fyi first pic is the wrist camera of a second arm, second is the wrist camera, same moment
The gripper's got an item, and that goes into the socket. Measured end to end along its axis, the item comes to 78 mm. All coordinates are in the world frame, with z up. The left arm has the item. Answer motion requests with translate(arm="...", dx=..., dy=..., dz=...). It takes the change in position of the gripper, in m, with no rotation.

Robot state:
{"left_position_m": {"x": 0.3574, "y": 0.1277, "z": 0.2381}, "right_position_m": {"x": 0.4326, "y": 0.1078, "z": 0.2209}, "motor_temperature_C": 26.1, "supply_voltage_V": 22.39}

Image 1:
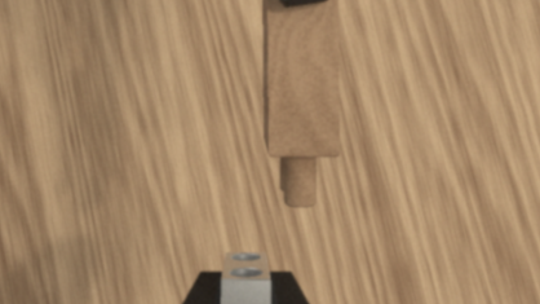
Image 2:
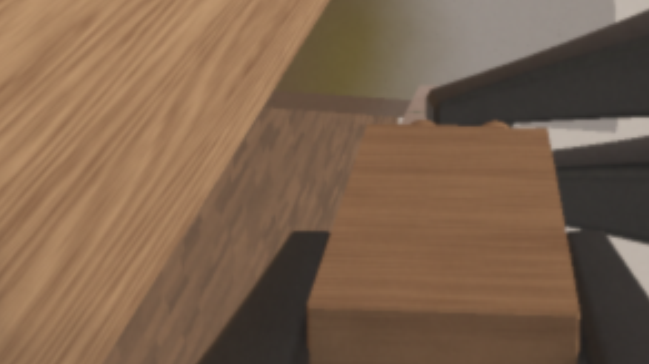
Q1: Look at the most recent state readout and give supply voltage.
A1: 22.39 V
